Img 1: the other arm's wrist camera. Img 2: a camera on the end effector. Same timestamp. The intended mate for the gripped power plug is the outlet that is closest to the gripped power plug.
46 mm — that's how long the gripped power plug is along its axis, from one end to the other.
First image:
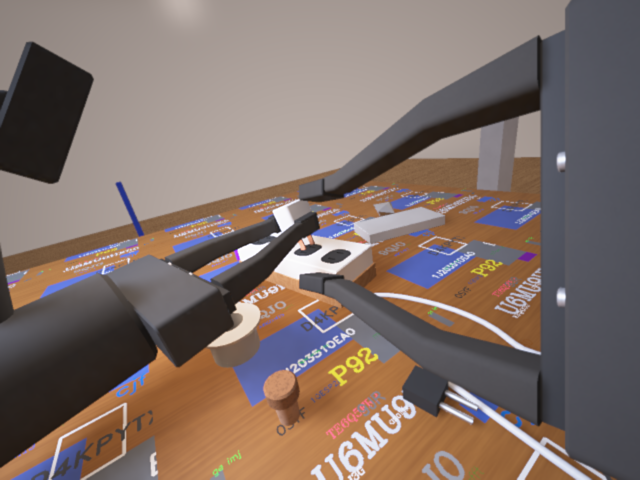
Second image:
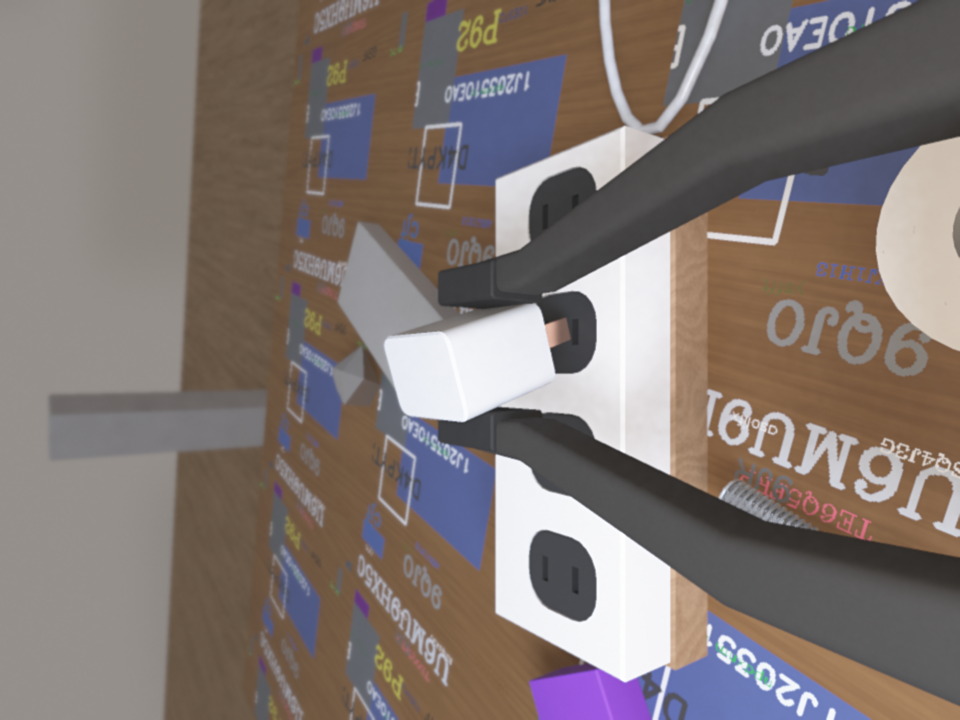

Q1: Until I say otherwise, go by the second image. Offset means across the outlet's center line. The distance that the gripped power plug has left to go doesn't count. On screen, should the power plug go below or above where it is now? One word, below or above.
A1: below
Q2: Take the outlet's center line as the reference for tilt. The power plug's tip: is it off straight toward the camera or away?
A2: Away, by 3°.
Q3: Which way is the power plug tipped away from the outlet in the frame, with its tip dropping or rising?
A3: rising
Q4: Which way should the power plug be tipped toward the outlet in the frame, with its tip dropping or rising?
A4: dropping
